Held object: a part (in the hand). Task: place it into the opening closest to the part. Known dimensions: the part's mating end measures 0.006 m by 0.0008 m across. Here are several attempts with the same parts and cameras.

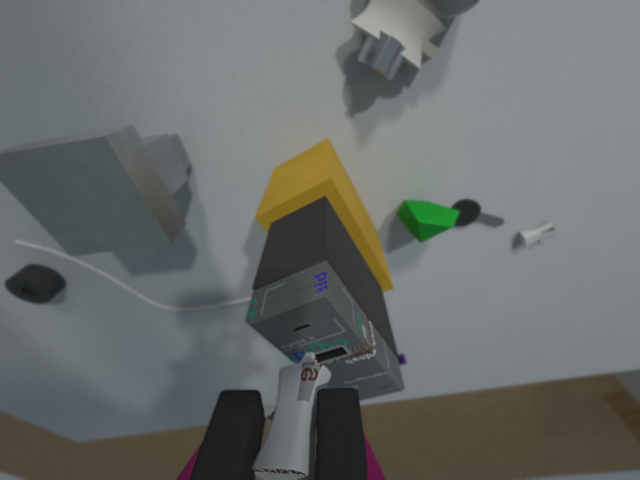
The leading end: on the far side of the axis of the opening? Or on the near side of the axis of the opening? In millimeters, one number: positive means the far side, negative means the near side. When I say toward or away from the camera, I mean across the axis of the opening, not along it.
-1.5
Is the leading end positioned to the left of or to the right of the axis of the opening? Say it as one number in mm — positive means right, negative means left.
2.6
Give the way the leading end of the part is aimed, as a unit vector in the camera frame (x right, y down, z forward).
[0.16, -0.57, 0.81]

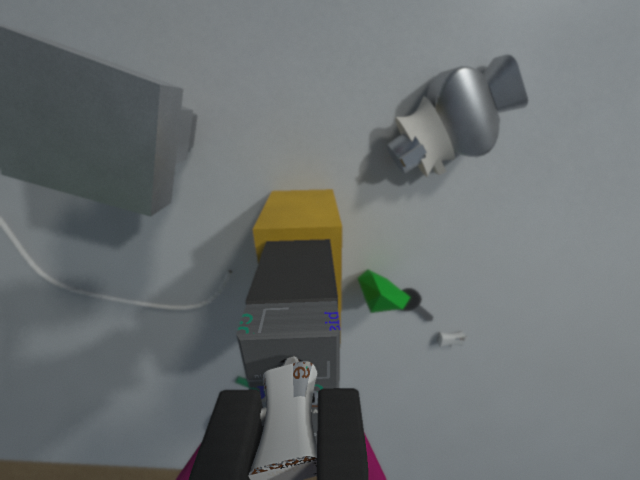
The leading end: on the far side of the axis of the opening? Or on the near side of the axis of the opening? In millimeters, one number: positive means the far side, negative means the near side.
-2.5
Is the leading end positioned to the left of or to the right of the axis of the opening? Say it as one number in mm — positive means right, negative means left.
-0.2
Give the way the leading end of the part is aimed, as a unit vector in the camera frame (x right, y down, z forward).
[-0.08, -0.42, 0.90]

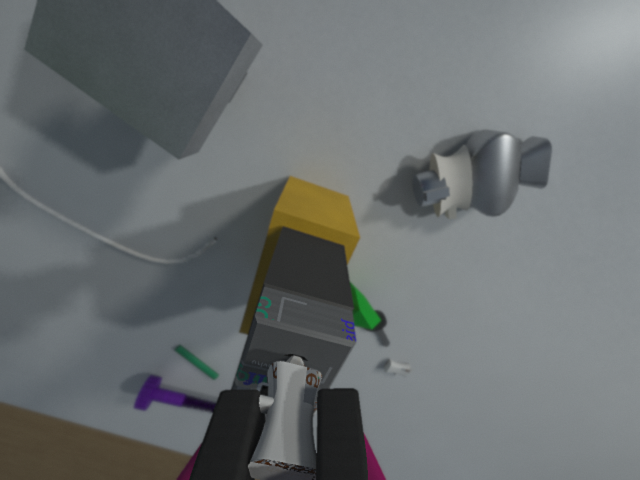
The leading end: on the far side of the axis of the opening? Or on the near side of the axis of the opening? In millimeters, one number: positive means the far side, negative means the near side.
-0.1
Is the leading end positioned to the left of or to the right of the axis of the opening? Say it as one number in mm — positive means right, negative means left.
0.0
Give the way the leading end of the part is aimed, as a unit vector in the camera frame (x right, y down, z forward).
[0.01, -0.45, 0.89]

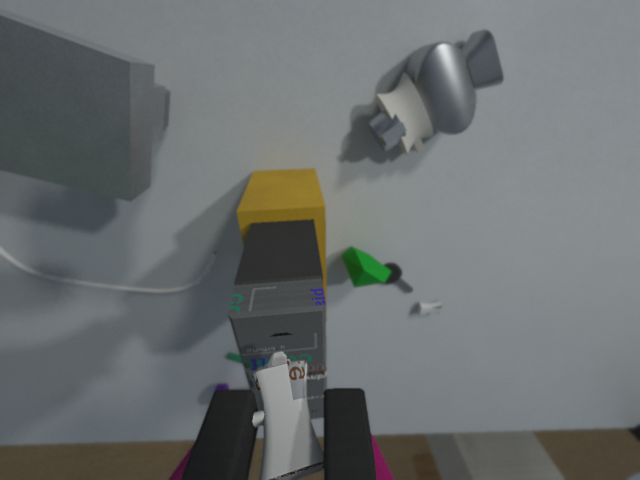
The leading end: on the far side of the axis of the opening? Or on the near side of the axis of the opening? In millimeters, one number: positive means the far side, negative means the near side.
-3.9
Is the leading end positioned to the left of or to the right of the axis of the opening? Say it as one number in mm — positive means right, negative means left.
-0.8
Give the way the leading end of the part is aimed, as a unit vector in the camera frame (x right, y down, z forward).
[-0.26, -0.60, 0.76]

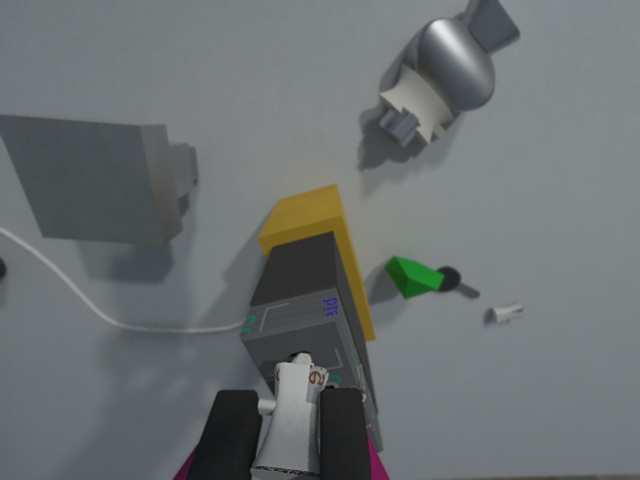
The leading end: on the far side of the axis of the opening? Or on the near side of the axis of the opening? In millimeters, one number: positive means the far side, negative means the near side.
-2.0
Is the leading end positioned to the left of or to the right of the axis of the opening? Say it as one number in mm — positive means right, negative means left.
1.5
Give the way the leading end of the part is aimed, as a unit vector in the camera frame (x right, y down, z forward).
[0.07, -0.53, 0.84]

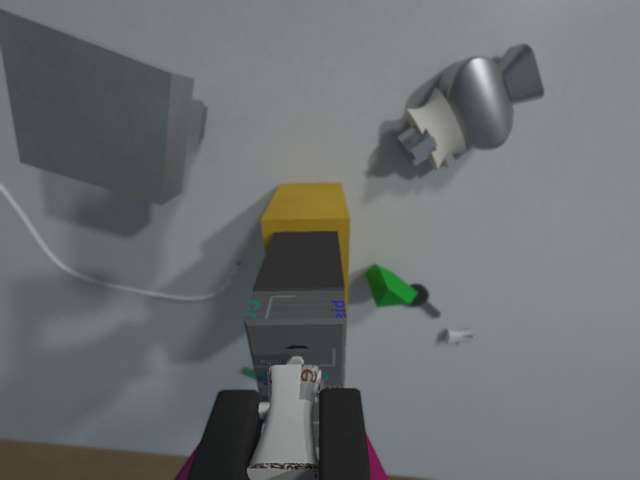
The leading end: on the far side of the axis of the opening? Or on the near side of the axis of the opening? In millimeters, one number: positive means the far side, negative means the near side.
0.0
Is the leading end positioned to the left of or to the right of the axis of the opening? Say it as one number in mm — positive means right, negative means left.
0.0
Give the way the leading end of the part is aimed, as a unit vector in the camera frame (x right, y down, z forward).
[0.00, -0.45, 0.89]

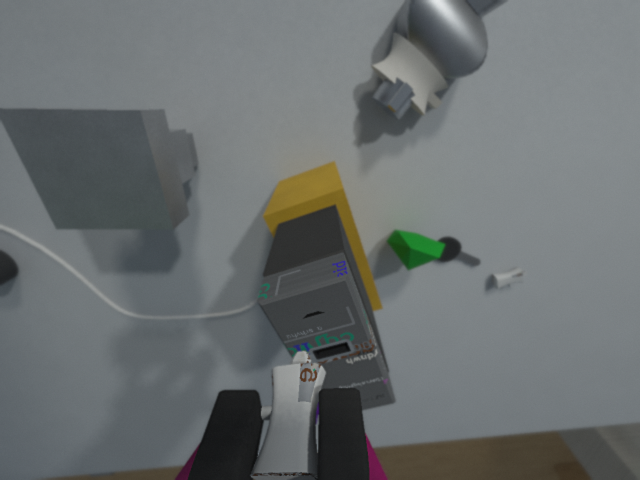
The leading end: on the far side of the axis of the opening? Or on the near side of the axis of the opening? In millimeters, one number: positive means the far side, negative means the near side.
3.3
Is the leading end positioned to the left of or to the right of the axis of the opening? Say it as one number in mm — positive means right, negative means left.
-3.2
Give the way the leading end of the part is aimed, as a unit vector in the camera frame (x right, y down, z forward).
[0.05, -0.60, 0.80]

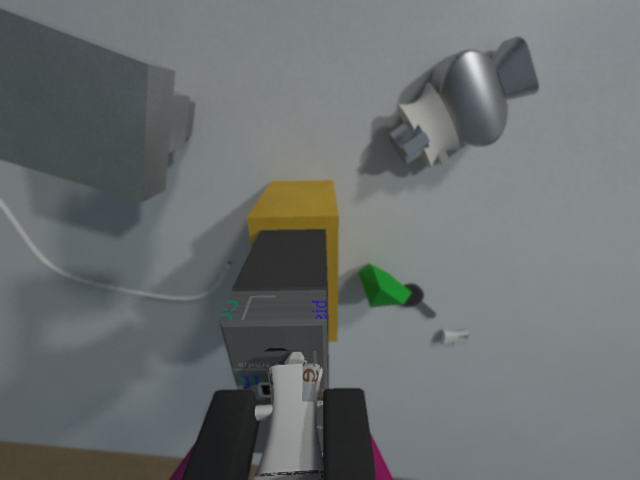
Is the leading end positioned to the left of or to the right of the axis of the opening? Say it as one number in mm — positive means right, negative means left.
5.5
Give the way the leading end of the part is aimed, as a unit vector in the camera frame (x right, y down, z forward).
[-0.05, -0.58, 0.81]
